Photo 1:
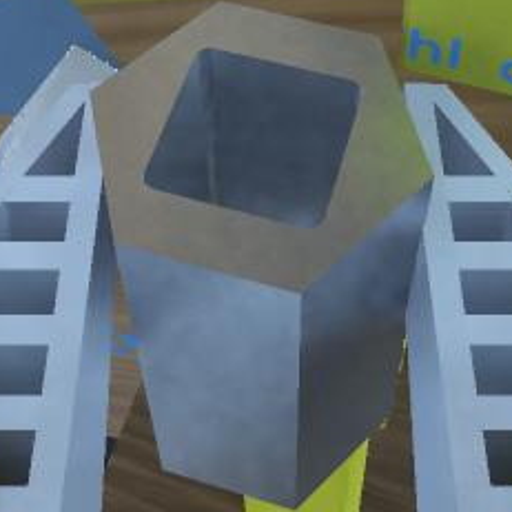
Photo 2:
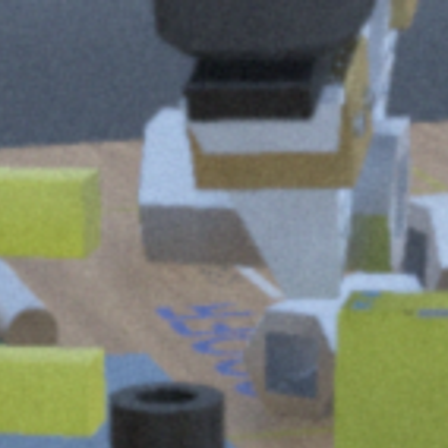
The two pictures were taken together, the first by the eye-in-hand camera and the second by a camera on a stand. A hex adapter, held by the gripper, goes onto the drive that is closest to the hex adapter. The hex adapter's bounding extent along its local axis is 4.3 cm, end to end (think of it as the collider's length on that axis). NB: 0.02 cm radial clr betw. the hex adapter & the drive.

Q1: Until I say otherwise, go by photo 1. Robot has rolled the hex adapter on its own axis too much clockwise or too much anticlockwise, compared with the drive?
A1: anticlockwise

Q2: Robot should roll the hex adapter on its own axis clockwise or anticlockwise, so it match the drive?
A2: clockwise

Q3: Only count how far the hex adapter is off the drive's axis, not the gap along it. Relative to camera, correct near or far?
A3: Far

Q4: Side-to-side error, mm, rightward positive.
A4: -4.7 mm

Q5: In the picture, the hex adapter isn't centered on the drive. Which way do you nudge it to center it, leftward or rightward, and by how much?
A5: Rightward, 4.7 mm

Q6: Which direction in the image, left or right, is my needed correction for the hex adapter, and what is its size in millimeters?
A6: Right, 4.7 mm
